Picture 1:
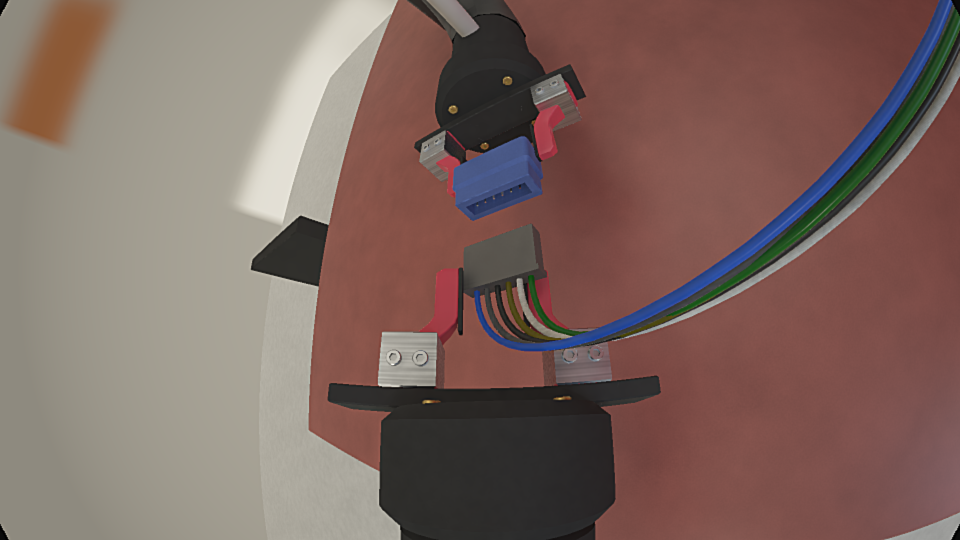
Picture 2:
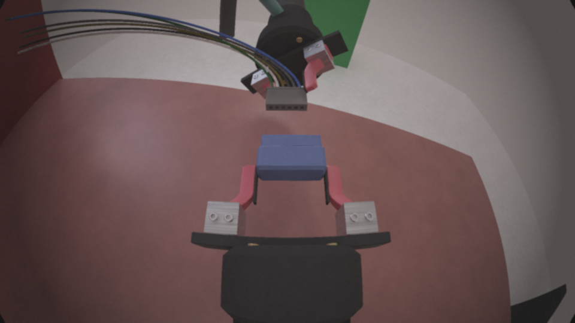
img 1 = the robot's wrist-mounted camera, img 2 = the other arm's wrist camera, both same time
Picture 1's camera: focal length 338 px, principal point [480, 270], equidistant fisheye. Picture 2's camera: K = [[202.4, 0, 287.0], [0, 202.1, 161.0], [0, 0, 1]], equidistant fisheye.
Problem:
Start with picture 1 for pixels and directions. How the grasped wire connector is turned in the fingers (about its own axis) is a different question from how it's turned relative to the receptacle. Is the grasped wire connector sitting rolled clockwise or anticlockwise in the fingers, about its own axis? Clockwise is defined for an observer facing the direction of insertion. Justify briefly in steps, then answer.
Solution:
Across its leading end, its midline runs from [468, 250] to [535, 227]
Square in the fingers, that would run from [462, 240] to [538, 239]
So it's rolled about 32° anticlockwise
Final answer: anticlockwise
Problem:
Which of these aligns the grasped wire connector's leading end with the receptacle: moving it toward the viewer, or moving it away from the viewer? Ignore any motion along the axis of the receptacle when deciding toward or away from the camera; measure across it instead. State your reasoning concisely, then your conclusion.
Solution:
Picture 1: leading end at [500, 239], receptacle at [498, 199]
Picture 2: leading end at [286, 107], receptacle at [290, 141]
Let g be the gap along the axis, d the offset away from picture 1's camera, and s the offset to the right in picture 1
s ≈ 0.1 mm
In picture 1 it looks 14.6 mm out along the axis: 0.76 g + 0.65 d = 14.6
In picture 2 it looks 23.0 mm out along the axis: 0.81 g - 0.53 d - 0.26 s = 23.0
Solving: g = 24.4 mm, d = -6.1 mm
Final answer: away
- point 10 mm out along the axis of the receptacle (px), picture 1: [499, 218]
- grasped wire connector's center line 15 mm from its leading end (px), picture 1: [502, 275]
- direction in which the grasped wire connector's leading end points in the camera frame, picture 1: [-0.01, -0.88, 0.48]
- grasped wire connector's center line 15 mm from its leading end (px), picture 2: [286, 93]
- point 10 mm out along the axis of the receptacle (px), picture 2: [290, 128]
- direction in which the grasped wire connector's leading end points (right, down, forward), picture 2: [0.00, 0.86, -0.51]
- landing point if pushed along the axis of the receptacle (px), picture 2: [286, 135]
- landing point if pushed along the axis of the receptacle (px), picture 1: [497, 190]
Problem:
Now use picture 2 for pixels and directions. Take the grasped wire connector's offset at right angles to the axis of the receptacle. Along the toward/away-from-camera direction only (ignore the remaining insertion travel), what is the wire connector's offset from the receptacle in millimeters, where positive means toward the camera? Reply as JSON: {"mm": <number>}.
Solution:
{"mm": 5.3}
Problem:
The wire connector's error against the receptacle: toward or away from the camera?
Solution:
Toward
